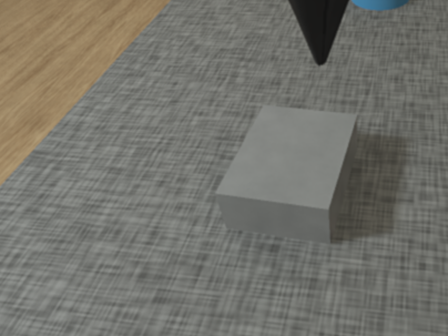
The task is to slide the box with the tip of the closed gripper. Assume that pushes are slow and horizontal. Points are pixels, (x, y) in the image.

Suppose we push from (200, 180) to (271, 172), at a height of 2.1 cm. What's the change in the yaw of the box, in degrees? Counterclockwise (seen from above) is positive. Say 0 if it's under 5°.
0
